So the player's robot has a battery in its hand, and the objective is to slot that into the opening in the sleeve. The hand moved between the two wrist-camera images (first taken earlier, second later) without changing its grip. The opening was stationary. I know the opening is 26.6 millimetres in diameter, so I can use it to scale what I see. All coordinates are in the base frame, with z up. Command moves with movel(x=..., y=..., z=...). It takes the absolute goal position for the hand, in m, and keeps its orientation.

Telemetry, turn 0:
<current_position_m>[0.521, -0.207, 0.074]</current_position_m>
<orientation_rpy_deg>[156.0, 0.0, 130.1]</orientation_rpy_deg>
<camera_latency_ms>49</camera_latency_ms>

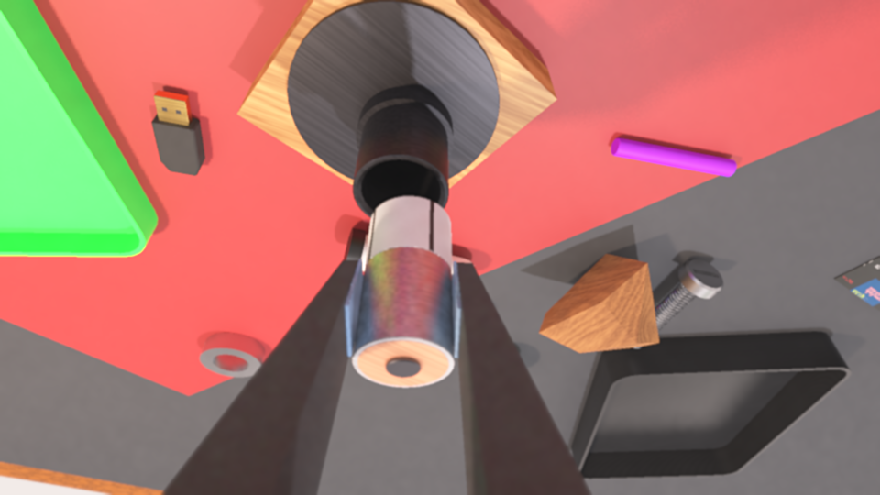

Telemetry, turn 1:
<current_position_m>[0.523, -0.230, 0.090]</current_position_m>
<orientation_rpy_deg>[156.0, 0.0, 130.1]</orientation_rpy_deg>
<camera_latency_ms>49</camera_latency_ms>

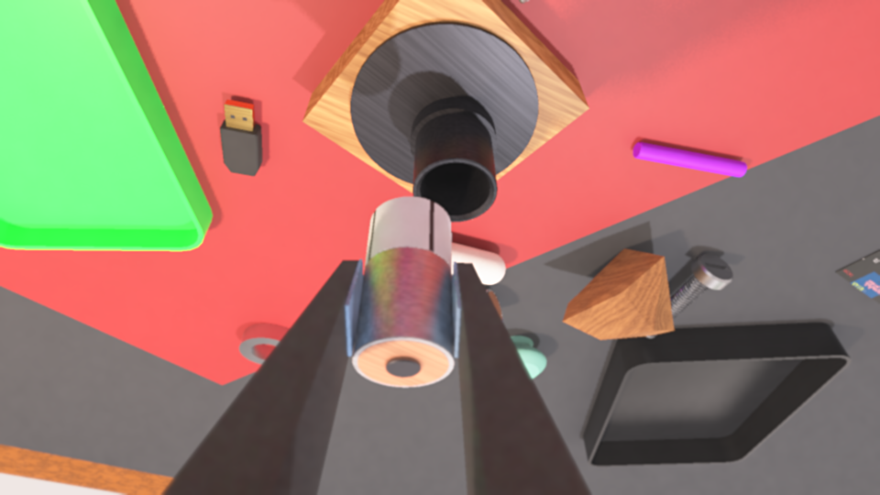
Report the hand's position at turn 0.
[0.521, -0.207, 0.074]

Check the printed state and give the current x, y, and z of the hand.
[0.523, -0.230, 0.090]

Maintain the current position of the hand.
movel(x=0.523, y=-0.230, z=0.090)
